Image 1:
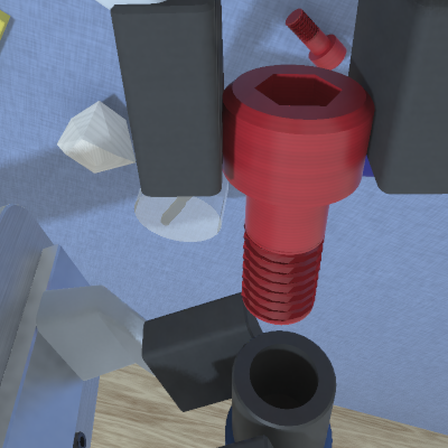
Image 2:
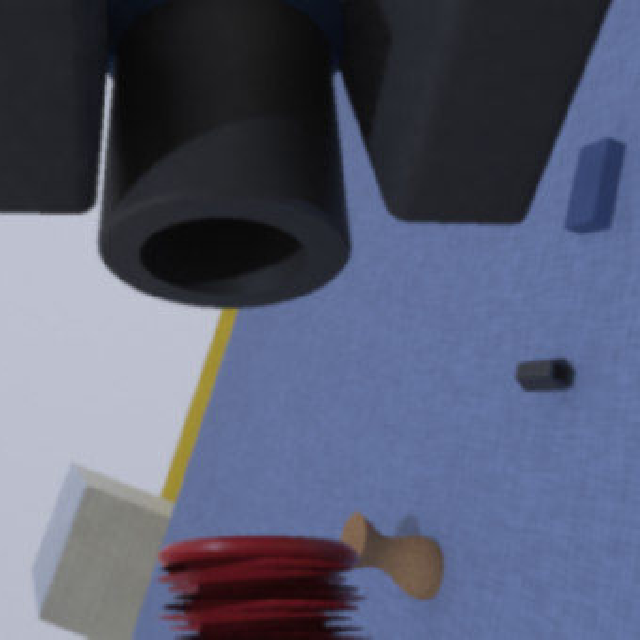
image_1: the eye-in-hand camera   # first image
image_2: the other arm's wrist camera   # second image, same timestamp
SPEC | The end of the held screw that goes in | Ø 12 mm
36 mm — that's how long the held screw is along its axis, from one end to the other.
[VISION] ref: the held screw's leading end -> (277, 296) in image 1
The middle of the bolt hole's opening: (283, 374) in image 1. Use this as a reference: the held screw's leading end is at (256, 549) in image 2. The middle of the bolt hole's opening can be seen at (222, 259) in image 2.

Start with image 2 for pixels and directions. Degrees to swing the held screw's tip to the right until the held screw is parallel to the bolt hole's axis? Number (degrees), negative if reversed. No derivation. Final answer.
+3

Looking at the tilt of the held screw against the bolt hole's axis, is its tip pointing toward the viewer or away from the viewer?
toward

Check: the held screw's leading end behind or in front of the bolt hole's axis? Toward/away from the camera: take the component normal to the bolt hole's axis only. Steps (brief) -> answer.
Image 2: tip at (256, 549), bolt hole at (222, 259)
Image 1: tip at (277, 296), bolt hole at (283, 374)
Let g be the gap along the axis, d the offset away from image 2's camera, and s the offset to the right in image 2
s ≈ 1.9 mm
In image 2 it looks 16.8 mm out along the axis: 0.89 g + 0.45 d - 0.01 s = 16.8
In image 1 it looks -2.1 mm across the axis (right is positive): 0.92 d - 0.38 s = -2.1
Solving: g = 19.7 mm, d = -1.5 mm
Final answer: in front

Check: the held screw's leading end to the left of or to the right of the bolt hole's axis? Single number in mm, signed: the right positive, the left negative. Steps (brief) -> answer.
Tip at (256, 549), bolt hole at (222, 259)
Gap along the axis ≈ 19.7 mm
Pushed straight in, it lands at (248, 249)
Its miss has a component of 26.2 px to the right
Scale that way ≈ 13.75 px/mm
Offset = 26.2 / 13.75 = 1.9 mm
Final answer: +1.9
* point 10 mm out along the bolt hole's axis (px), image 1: (287, 341)
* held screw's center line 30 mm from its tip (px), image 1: (293, 133)
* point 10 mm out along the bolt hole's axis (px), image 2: (222, 392)
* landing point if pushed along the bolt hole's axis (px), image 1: (272, 366)

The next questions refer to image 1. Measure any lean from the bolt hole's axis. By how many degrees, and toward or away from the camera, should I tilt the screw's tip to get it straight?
4 degrees, away from the camera.
